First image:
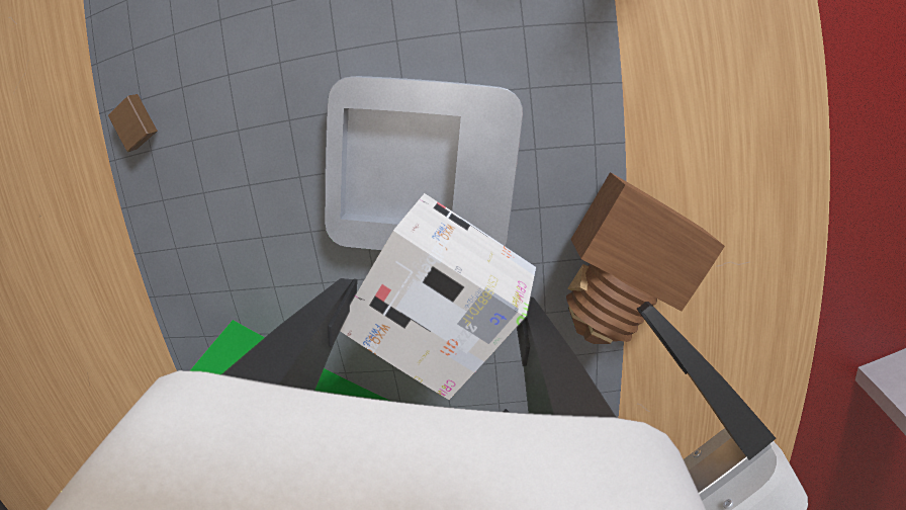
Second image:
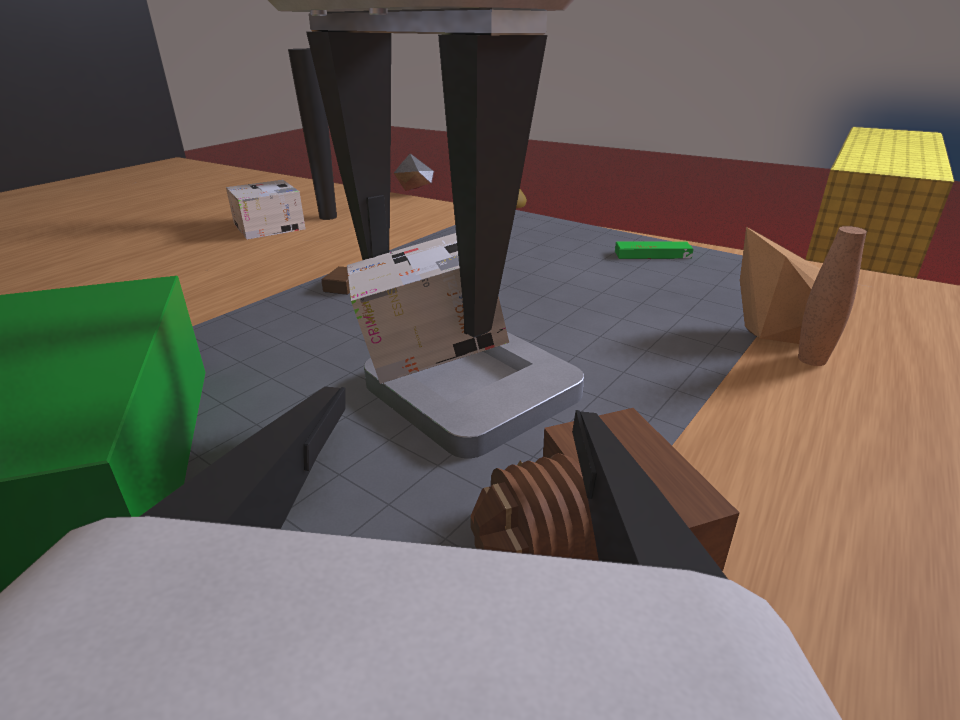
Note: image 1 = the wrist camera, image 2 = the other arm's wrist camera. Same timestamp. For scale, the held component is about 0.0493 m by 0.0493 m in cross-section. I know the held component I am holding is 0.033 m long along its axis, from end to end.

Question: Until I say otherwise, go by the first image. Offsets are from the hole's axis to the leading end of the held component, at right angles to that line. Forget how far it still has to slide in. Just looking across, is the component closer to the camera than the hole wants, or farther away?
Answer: farther away
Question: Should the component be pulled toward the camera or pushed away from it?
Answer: pulled
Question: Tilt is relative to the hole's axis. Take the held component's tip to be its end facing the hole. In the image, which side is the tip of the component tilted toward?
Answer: Right
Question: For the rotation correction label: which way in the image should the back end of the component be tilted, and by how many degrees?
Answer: Right, 9°
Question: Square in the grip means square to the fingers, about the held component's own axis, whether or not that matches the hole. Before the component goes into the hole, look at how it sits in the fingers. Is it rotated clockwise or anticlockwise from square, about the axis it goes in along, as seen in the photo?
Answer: It's rotated clockwise from square.
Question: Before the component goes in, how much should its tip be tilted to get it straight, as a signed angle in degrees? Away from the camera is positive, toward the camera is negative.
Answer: +10°
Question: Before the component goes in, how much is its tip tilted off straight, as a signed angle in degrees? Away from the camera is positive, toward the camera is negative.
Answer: -10°
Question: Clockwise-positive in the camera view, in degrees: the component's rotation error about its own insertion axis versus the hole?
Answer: 27°
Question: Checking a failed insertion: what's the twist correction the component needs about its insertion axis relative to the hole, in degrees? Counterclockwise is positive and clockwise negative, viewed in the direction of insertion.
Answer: 27°
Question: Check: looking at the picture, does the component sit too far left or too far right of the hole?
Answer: Too far right
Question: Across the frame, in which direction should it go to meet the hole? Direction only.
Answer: left
